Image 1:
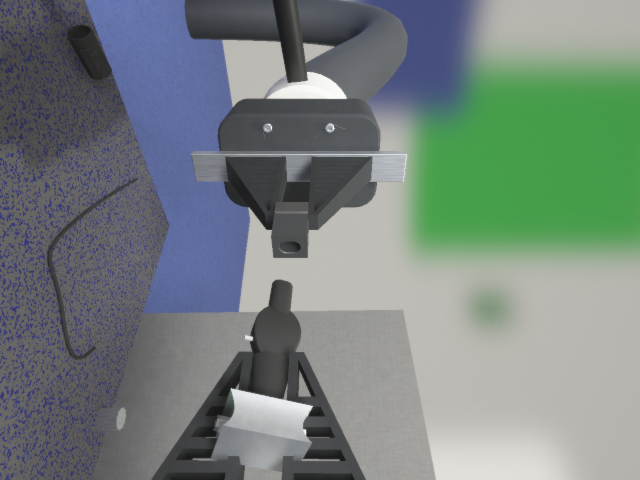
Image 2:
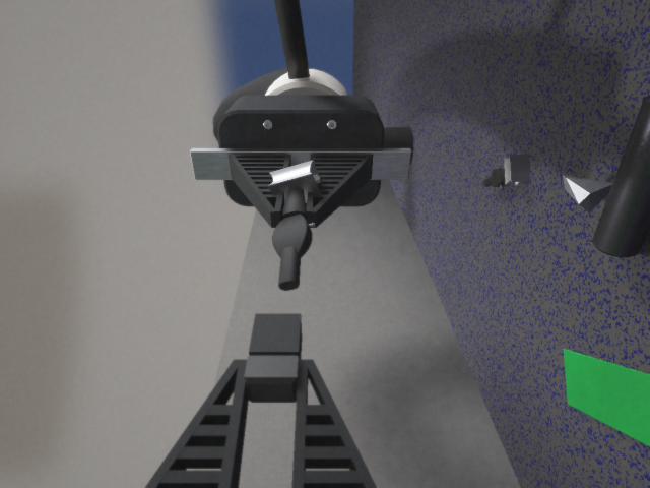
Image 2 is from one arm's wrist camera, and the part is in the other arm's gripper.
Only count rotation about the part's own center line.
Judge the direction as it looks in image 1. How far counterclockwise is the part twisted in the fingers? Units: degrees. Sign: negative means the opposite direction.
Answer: -19
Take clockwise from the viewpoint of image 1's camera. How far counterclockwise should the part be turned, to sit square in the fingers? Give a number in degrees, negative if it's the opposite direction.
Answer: 19
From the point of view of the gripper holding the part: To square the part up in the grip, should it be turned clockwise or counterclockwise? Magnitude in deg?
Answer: counterclockwise, 19°
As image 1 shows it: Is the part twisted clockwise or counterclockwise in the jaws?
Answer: clockwise
